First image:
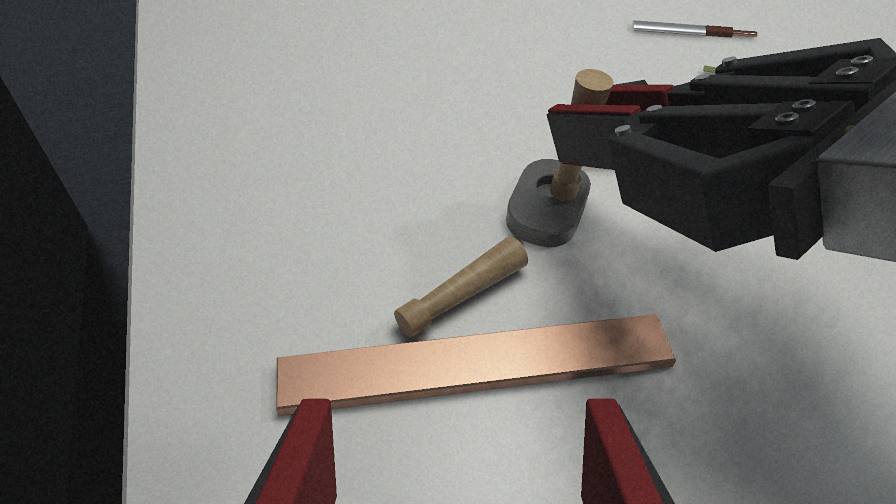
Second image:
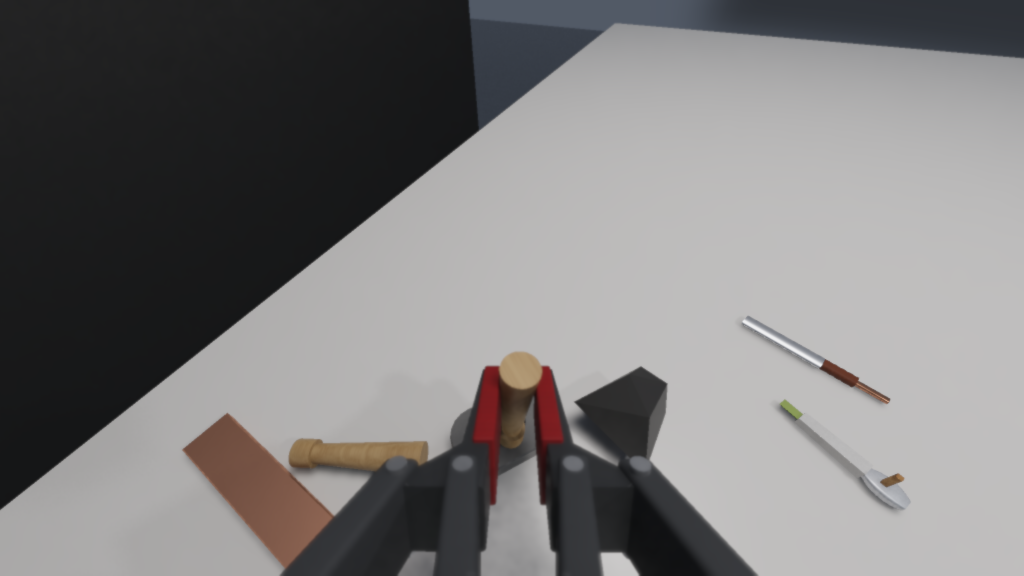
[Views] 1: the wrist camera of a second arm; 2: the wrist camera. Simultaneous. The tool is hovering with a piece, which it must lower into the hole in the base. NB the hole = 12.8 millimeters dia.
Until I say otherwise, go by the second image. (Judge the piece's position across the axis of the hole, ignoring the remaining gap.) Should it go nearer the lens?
No
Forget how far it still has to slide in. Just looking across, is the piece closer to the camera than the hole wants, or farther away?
closer
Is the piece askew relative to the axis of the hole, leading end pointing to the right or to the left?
Left
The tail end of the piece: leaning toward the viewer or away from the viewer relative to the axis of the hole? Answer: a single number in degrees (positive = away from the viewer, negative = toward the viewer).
0
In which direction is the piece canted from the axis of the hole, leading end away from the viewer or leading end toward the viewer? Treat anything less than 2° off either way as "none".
none
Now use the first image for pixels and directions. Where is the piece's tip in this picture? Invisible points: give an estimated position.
(563, 192)
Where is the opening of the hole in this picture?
(551, 185)
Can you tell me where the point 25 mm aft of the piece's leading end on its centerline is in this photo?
(576, 144)
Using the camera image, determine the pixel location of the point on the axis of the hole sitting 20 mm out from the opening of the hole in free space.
(558, 149)
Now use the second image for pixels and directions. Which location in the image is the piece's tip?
(510, 435)
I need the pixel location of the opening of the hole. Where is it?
(510, 421)
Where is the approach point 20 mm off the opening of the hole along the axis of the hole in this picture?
(509, 400)
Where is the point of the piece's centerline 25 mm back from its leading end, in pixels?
(514, 409)
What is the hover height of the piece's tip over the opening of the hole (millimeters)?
0.6
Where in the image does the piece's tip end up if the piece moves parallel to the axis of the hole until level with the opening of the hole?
(510, 435)
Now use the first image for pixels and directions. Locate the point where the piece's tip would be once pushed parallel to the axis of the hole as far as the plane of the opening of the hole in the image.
(563, 193)
